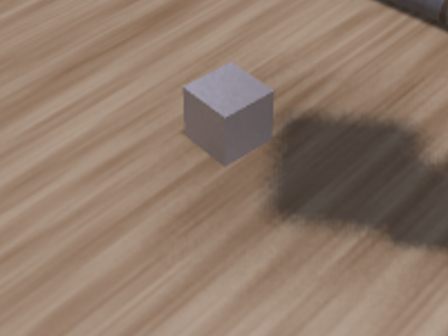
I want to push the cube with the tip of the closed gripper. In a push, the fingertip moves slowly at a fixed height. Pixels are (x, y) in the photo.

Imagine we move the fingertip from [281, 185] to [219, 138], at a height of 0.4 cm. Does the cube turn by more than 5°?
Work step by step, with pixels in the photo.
In the photo, it goes mostly left.
The center of mass is at [228, 113]. Projected to the push's height, it's at [228, 127].
The push's line passes below the center of mass.
Pushing left, below the center of mass, turns it clockwise.
Answer: Yes.
